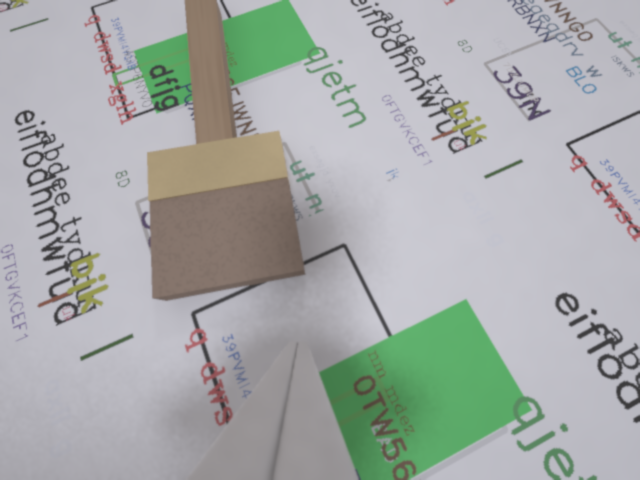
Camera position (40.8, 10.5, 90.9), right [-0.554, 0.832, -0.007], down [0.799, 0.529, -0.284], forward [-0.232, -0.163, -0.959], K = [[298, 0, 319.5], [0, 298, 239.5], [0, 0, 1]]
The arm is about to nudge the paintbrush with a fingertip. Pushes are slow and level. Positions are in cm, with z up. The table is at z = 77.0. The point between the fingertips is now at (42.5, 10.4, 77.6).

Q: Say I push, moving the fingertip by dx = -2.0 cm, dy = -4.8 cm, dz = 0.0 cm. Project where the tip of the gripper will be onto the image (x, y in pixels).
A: (236, 258)

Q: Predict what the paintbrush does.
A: It slides along with almost no turn.

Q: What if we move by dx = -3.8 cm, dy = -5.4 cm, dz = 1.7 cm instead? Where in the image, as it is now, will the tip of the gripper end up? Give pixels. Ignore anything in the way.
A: (243, 207)
